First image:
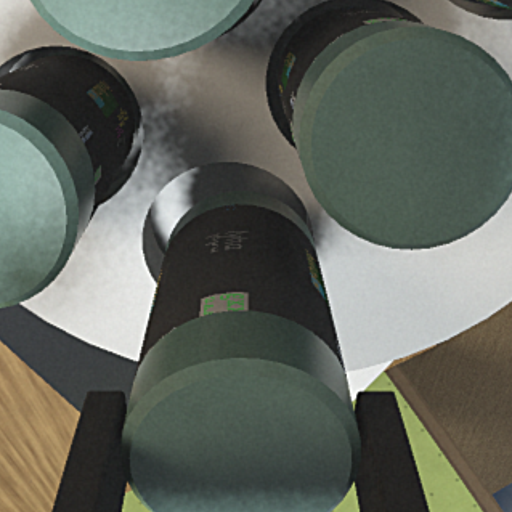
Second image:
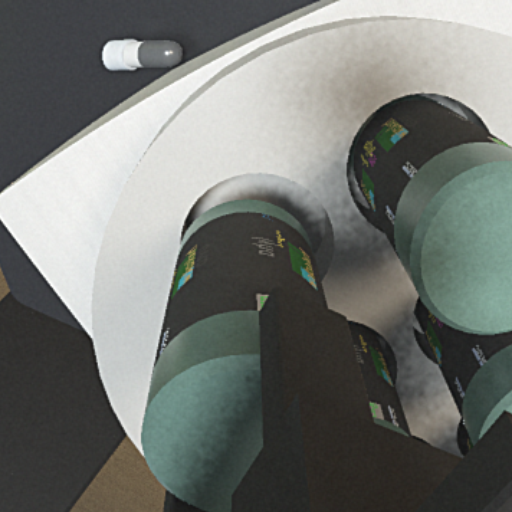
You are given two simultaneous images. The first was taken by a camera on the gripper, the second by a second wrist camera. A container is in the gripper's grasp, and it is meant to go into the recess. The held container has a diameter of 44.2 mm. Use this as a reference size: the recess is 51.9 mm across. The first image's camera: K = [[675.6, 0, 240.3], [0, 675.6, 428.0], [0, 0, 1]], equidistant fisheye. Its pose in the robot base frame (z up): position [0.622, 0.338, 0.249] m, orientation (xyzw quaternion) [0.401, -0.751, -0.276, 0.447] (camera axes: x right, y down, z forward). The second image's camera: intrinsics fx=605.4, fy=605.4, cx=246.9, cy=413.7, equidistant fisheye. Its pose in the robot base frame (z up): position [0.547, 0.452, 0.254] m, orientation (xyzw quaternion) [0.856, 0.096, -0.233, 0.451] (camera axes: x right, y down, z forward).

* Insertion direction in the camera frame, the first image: [0.00, -0.61, 0.79]
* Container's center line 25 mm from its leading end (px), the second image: (246, 295)
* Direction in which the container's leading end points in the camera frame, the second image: [-0.01, -0.62, 0.78]

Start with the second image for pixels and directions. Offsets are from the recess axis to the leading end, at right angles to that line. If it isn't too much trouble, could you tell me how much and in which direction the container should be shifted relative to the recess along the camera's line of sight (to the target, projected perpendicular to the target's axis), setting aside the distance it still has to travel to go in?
2.4 mm toward the camera
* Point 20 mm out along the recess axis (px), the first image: (226, 271)
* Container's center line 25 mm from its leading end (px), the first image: (240, 297)
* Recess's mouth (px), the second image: (257, 246)
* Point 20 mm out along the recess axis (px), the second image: (259, 271)
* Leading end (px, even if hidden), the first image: (240, 259)
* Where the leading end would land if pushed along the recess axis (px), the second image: (245, 253)
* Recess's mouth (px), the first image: (227, 244)
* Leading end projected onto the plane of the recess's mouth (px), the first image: (240, 251)
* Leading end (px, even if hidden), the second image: (245, 260)
